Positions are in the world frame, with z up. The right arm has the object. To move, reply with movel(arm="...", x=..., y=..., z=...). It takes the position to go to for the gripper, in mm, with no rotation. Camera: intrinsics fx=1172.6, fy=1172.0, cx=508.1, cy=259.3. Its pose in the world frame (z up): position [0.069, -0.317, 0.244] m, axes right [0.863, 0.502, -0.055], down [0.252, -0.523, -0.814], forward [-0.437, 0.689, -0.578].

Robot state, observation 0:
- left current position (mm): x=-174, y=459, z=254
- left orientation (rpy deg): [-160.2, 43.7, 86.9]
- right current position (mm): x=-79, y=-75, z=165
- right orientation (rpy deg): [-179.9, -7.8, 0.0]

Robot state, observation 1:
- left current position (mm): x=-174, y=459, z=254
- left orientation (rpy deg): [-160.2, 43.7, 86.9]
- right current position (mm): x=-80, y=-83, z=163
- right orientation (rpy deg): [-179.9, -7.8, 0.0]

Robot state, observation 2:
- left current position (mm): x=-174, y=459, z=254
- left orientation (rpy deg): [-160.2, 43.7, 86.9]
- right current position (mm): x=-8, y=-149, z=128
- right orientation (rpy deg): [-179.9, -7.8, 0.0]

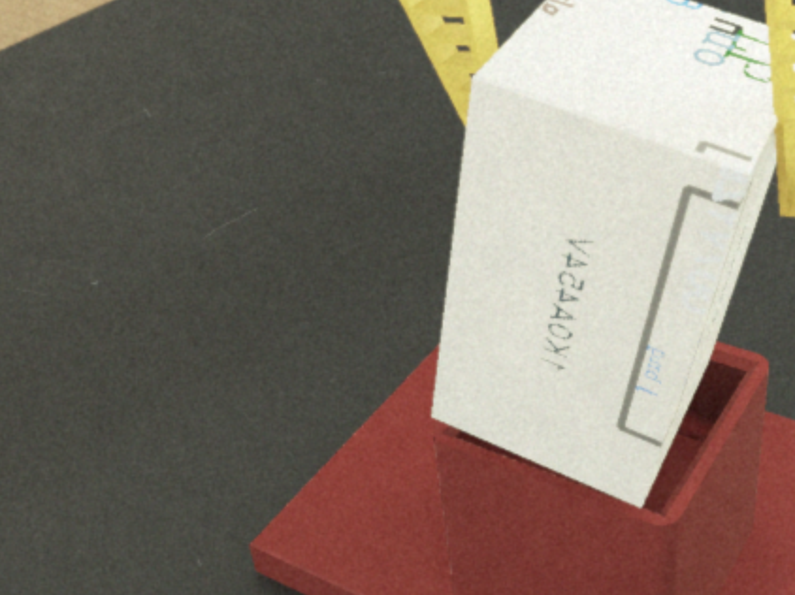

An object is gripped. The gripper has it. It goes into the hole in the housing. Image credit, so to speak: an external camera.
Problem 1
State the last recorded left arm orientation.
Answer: [-160.2, 43.7, 86.9]
